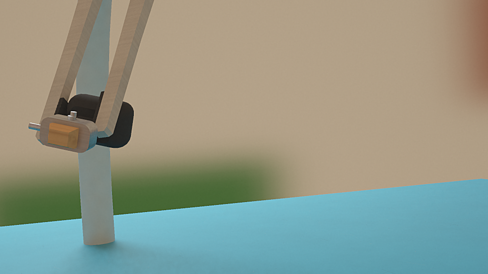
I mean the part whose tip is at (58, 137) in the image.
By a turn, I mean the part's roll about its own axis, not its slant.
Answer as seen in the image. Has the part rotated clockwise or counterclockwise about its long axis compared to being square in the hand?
Clockwise
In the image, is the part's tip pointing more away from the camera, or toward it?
Toward
